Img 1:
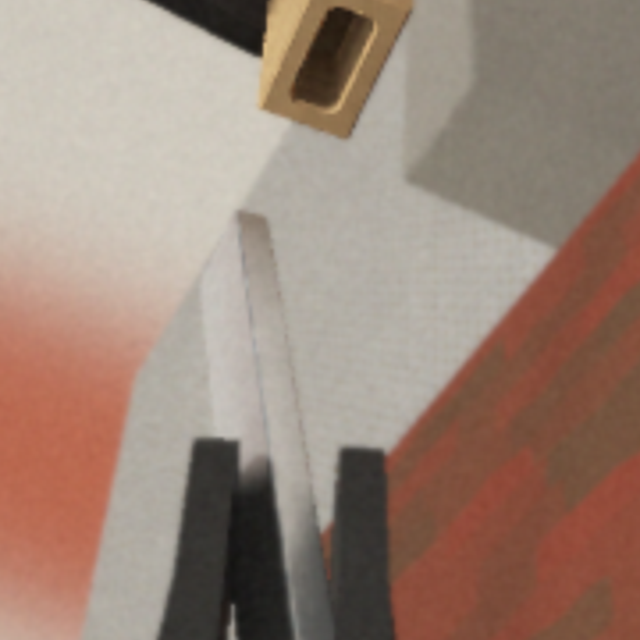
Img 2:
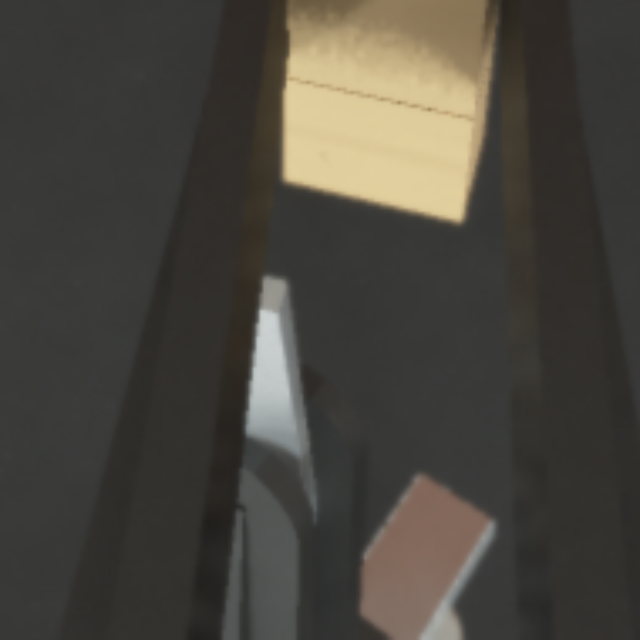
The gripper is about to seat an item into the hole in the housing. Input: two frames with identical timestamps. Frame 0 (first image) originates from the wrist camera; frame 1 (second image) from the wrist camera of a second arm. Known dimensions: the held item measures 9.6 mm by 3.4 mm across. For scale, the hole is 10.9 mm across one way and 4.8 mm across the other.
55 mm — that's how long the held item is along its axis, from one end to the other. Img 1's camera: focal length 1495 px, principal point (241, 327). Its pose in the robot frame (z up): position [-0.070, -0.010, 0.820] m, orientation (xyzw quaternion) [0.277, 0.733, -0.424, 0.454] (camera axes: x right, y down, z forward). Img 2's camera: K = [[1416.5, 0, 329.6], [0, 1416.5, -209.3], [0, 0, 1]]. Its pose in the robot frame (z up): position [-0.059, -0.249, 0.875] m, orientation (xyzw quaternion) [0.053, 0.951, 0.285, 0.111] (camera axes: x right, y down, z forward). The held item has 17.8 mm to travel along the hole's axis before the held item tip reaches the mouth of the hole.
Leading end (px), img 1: (233, 252)
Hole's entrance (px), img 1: (332, 61)
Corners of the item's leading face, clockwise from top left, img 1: (235, 208), (269, 217), (231, 295), (198, 286)
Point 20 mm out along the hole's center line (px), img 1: (328, 171)
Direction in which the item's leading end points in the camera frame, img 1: [-0.08, -0.64, 0.77]
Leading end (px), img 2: (236, 287)
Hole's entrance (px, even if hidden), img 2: (384, 161)
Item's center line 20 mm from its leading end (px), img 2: (254, 382)
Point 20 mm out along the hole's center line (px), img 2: (376, 298)
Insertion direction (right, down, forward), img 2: [0.02, -0.83, -0.56]
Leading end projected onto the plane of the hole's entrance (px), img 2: (233, 164)
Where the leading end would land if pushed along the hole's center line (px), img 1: (245, 152)
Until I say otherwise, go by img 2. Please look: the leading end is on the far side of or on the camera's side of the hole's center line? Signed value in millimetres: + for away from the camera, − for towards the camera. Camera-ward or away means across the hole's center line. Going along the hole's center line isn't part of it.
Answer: -0.7
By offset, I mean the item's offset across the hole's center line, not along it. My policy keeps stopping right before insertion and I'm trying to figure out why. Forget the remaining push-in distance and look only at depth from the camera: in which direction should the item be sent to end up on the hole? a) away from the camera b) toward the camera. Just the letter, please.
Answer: a
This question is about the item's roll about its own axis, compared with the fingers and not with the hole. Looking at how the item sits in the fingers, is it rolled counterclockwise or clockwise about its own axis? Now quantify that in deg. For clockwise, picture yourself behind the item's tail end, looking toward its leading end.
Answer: 20 deg clockwise
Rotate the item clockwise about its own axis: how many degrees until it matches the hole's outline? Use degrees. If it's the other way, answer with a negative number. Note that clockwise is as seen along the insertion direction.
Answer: -1
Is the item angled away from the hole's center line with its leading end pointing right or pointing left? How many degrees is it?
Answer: 4 deg left
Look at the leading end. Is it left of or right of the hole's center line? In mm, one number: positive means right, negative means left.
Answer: -13.8
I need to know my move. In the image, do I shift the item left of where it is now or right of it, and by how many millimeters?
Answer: Right of it, 13.8 mm
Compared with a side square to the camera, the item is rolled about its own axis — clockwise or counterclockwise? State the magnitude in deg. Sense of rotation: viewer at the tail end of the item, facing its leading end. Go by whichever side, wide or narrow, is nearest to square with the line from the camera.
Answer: 27 deg counterclockwise
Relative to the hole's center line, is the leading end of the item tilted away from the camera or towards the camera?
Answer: Towards
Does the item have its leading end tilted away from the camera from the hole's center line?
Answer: No
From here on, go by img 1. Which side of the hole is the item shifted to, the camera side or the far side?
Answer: The far side, 11.2 mm.
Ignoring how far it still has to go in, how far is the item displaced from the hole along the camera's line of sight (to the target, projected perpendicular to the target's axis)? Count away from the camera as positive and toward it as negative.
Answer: +11.2 mm
